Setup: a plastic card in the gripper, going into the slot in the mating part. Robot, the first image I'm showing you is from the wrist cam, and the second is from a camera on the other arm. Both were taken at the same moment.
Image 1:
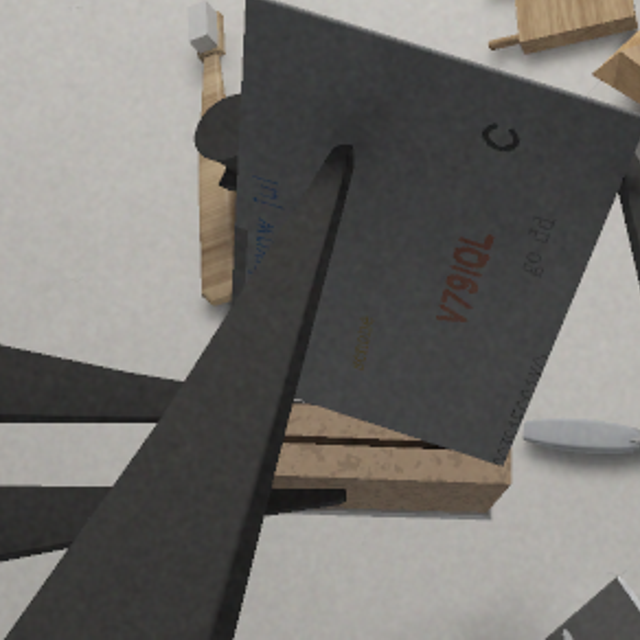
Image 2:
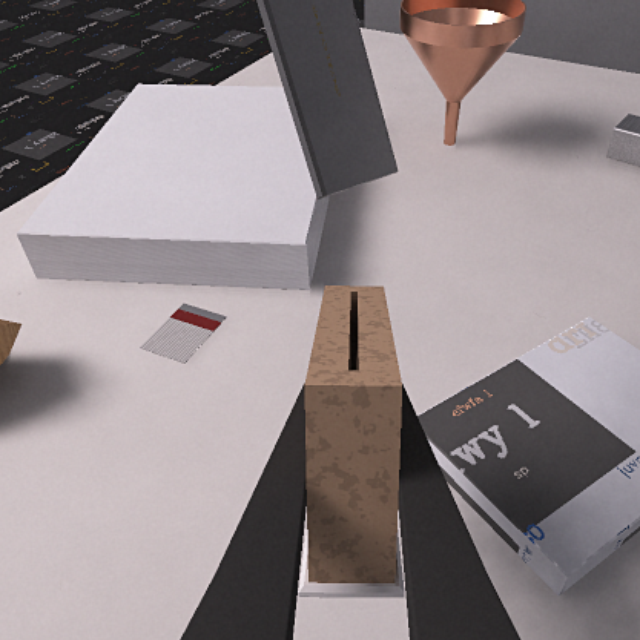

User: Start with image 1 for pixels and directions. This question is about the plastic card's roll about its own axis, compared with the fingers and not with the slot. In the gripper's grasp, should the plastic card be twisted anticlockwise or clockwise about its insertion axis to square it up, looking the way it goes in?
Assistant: Anticlockwise
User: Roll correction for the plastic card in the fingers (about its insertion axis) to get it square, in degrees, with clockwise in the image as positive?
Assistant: -12.8°
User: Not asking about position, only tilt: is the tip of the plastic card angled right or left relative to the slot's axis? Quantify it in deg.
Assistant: left, 3.5°
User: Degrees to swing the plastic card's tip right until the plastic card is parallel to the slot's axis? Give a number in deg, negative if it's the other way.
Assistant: 3.5
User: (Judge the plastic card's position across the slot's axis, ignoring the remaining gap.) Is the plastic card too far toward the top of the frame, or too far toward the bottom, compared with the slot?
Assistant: Too far toward the bottom
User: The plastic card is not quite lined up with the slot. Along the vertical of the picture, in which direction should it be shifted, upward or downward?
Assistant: Upward
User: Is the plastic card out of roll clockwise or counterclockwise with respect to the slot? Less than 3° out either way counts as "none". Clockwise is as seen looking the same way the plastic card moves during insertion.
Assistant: clockwise
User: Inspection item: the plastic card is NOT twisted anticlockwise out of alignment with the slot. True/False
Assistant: True
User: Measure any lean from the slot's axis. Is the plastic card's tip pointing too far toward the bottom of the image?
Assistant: Yes
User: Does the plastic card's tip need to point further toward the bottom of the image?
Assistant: No
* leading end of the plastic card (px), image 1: (365, 419)
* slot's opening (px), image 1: (354, 441)
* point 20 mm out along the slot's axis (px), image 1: (357, 417)
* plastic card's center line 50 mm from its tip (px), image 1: (404, 241)
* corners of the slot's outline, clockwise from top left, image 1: (225, 432), (478, 443), (478, 451), (224, 440)
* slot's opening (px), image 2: (354, 323)
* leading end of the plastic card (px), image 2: (366, 183)
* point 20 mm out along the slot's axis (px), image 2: (354, 220)
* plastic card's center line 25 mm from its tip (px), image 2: (326, 41)
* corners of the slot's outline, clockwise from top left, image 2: (350, 292), (357, 292), (358, 369), (348, 369)
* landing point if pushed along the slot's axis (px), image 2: (364, 321)
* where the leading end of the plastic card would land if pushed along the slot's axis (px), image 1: (360, 452)
